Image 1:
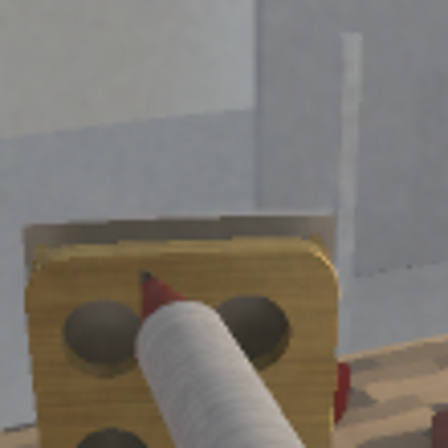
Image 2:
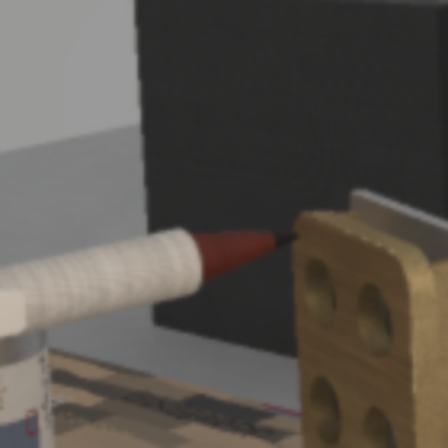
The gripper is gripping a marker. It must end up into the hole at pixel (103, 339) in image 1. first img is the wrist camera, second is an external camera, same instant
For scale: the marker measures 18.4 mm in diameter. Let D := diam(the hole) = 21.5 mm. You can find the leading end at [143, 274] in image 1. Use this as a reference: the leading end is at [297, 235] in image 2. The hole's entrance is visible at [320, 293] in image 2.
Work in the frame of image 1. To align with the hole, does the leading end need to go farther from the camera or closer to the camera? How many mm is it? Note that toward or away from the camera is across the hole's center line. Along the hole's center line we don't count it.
22.0 mm farther

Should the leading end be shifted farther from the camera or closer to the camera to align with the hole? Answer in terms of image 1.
Farther

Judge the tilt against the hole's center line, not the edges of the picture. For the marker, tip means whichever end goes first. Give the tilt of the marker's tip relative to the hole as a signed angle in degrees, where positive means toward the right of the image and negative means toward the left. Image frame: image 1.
-12°

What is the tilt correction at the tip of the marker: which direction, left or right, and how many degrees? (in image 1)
Right, 12°

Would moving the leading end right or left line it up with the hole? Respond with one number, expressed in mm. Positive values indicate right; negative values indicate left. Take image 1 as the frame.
-8.5

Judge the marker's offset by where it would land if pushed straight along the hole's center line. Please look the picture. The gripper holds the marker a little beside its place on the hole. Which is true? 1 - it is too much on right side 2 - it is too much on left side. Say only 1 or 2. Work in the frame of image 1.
1
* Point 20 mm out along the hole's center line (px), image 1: [100, 375]
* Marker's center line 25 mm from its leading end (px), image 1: [166, 316]
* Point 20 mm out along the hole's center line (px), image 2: [257, 303]
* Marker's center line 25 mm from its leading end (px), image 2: [224, 252]
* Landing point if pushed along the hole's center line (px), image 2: [332, 230]
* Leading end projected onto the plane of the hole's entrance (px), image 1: [143, 258]
